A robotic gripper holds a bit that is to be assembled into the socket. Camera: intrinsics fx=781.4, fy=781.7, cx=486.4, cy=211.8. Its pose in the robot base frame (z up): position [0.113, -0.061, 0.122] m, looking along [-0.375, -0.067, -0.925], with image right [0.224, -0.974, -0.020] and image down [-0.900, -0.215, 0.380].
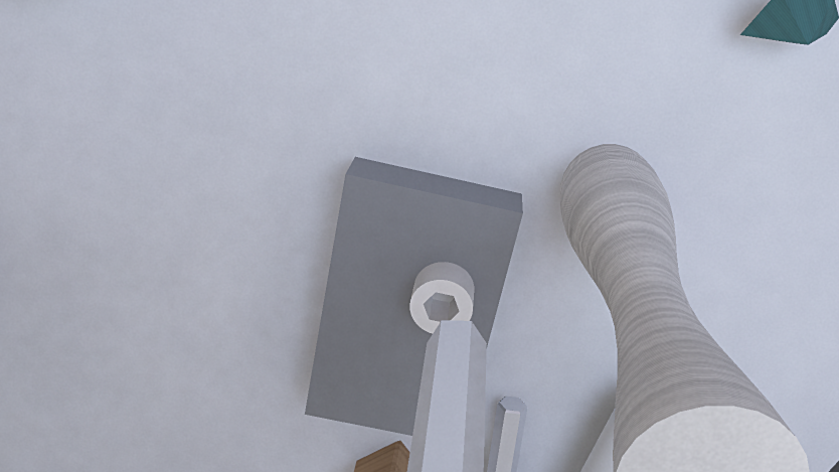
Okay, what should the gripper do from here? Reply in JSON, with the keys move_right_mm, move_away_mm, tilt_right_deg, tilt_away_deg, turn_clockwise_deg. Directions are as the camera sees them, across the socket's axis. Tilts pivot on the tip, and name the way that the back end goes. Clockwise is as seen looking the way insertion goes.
{"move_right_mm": -4.1, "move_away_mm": 37.3, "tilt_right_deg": 0, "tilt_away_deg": 0, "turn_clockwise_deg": 13}
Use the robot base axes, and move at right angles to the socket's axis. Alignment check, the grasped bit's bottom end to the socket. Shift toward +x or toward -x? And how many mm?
-x, 37.5 mm
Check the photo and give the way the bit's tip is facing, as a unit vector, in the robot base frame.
[0.01, 0.01, -1.00]
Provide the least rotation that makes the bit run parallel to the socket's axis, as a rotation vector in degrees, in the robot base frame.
[-1, 0, 0]
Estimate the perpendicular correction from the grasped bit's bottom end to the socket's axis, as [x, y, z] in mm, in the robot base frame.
[-37.5, 0.6, 0.0]
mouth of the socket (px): (441, 307)
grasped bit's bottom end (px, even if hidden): (456, 341)
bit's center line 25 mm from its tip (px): (447, 441)
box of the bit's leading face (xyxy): [432, 321, 480, 360]
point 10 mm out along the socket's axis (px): (438, 326)
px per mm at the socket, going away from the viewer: 3.2
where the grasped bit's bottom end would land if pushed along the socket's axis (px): (473, 182)
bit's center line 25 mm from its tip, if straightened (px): (446, 440)
